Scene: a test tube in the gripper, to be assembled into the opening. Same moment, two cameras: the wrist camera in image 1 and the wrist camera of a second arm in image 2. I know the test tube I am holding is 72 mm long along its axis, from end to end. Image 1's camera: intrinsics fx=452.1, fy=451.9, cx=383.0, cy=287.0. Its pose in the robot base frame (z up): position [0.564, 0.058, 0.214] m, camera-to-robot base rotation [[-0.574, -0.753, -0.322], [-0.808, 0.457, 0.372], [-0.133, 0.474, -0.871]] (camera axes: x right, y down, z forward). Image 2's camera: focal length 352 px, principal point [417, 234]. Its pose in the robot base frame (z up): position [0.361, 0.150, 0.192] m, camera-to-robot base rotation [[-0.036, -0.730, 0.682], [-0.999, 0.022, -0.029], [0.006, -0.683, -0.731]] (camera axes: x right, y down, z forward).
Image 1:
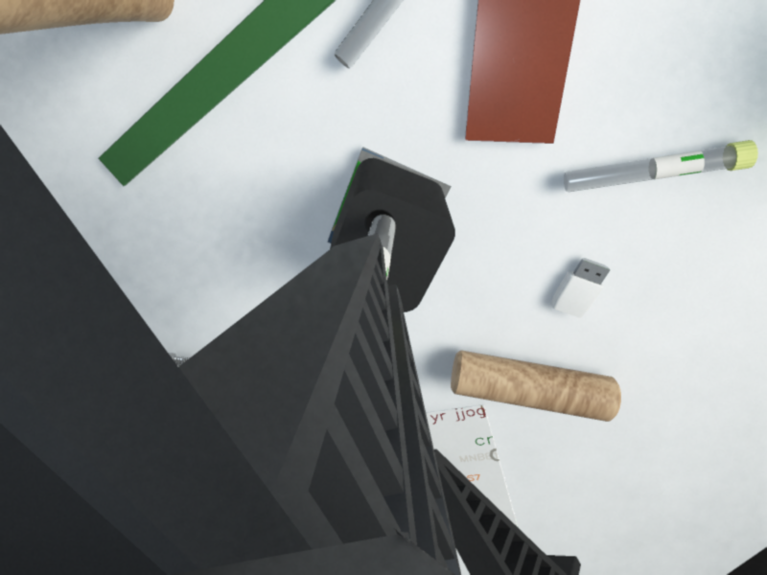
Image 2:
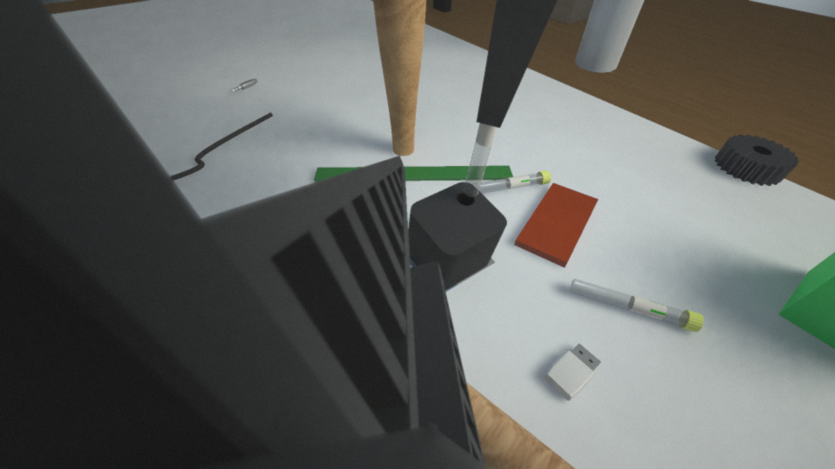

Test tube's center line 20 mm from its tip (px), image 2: [477, 165]
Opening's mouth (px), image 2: [465, 198]
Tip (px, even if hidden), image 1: [383, 225]
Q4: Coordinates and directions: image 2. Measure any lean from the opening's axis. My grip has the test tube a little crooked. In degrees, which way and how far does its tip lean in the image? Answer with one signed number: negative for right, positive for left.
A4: -2°
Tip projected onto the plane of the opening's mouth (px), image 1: [383, 220]
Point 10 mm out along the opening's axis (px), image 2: [468, 187]
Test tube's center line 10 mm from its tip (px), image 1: [381, 233]
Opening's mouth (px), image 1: [379, 223]
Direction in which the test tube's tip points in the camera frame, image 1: [0.07, -0.41, 0.91]
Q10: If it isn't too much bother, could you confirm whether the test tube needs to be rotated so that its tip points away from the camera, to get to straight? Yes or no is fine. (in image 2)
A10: Yes
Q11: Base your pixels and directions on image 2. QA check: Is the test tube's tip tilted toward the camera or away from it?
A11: The tip is tilted 8° toward the camera.
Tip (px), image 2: [470, 192]
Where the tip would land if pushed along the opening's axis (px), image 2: [468, 198]
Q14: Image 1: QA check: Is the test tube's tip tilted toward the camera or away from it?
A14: The tip is tilted 7° away from the camera.
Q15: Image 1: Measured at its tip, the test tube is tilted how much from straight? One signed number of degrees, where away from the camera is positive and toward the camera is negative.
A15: +7°
